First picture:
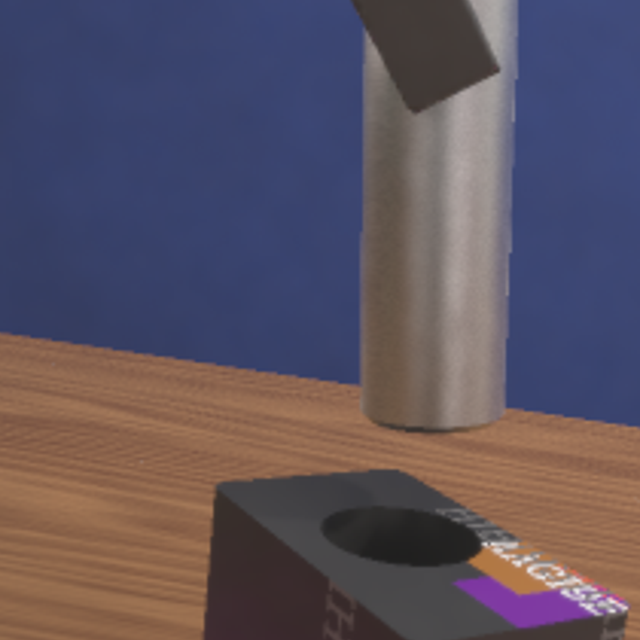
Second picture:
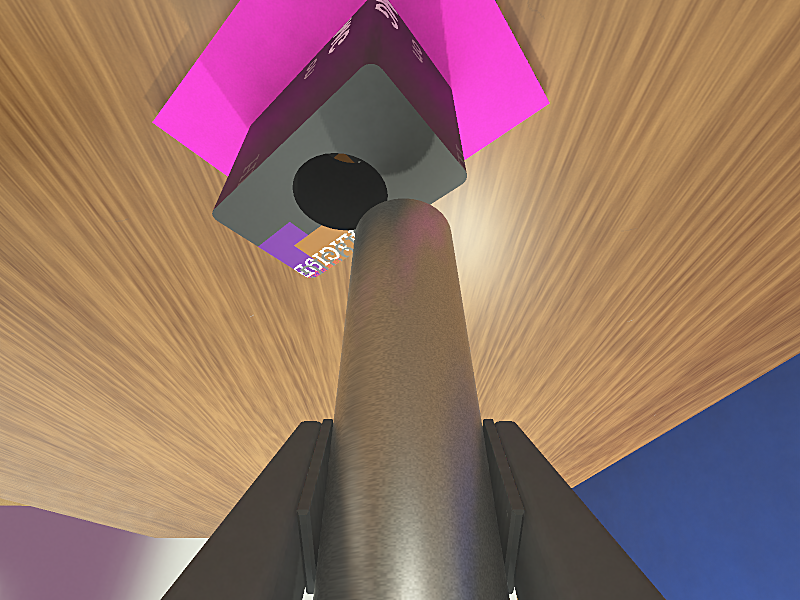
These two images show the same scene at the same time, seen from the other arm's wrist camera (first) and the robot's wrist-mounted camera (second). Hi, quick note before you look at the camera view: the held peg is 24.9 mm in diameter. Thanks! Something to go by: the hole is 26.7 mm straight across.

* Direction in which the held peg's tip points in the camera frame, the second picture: [-0.01, -0.73, 0.69]
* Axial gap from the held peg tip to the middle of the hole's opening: 15.6 mm
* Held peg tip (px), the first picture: x=431, y=418
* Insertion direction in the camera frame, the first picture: [-0.11, 0.97, 0.23]
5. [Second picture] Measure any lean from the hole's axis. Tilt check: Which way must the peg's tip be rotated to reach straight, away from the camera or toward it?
The tip must be rotated 6° toward the camera.
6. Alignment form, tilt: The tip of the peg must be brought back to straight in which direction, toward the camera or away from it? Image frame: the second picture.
The tip must be brought back 6° toward the camera.
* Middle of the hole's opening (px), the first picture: x=401, y=534
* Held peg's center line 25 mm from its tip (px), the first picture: x=435, y=274
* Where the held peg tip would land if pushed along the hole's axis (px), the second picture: x=402, y=198
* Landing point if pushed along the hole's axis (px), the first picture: x=421, y=502
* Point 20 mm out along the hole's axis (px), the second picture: x=333, y=245
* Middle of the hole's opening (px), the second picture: x=340, y=195
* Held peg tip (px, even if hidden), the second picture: x=403, y=236
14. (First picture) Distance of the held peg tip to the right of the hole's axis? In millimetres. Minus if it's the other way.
2.6
